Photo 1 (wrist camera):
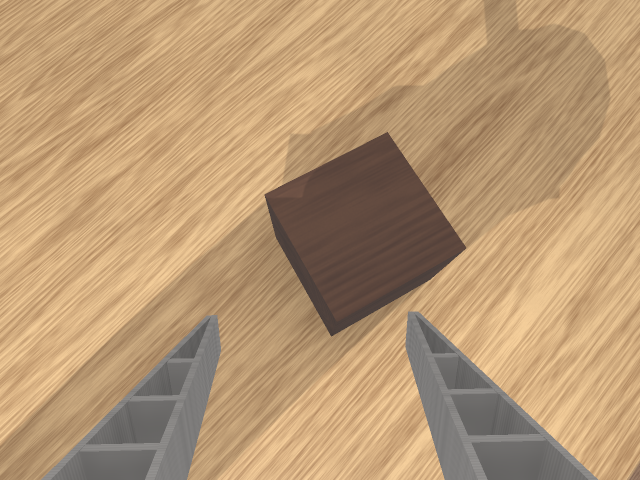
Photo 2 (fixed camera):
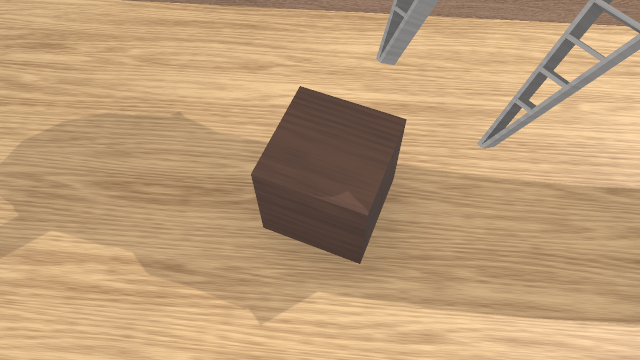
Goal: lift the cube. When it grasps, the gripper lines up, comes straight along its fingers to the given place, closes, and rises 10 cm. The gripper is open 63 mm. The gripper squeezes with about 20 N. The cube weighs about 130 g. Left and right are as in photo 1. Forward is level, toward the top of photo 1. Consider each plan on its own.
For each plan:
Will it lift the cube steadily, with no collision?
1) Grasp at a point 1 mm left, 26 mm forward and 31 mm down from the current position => No.
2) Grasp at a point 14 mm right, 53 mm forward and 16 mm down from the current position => No.
